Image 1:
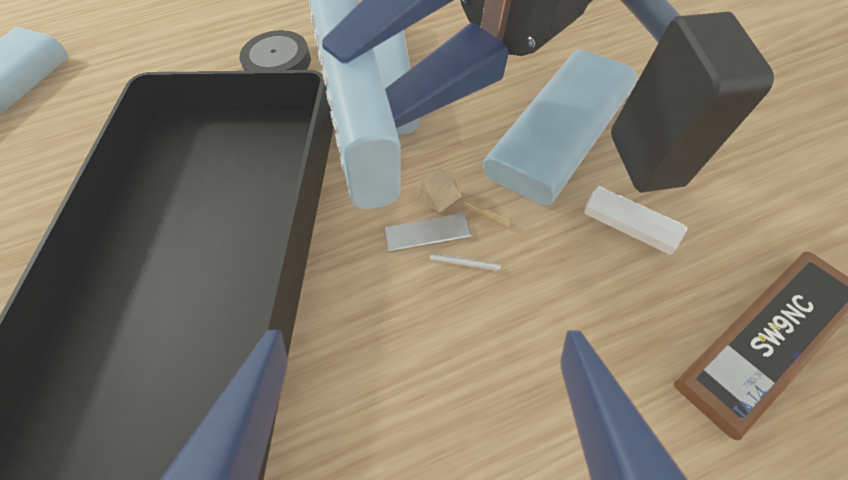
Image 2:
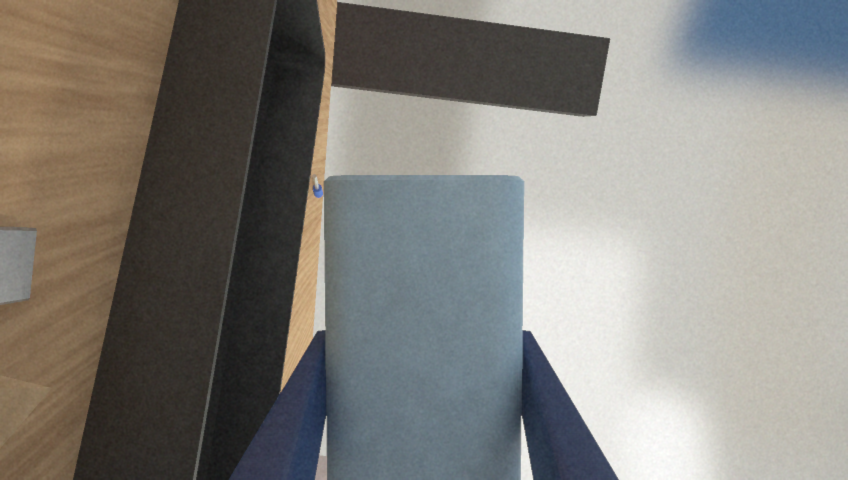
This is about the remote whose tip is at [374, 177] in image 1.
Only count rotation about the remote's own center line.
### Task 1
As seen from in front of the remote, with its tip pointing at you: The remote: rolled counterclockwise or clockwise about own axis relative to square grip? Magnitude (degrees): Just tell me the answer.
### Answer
0°
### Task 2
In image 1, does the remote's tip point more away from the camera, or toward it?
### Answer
Toward
